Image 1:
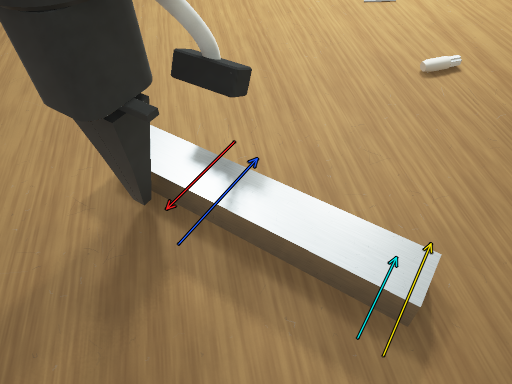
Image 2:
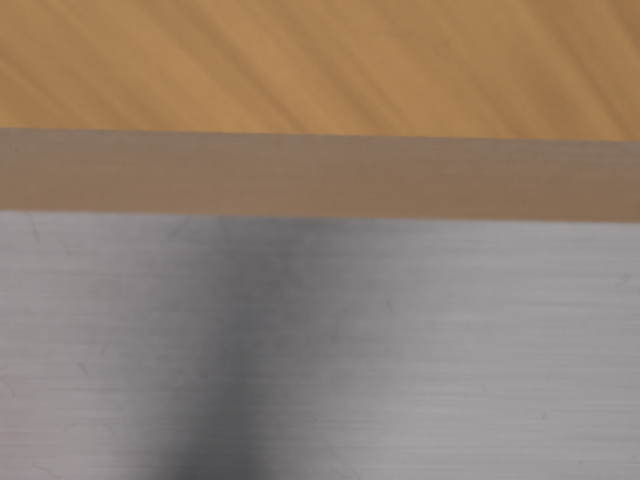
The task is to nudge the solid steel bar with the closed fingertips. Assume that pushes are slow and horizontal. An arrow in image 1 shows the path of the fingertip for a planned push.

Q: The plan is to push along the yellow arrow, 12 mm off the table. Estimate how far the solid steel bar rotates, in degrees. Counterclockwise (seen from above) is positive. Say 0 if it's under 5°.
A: 22
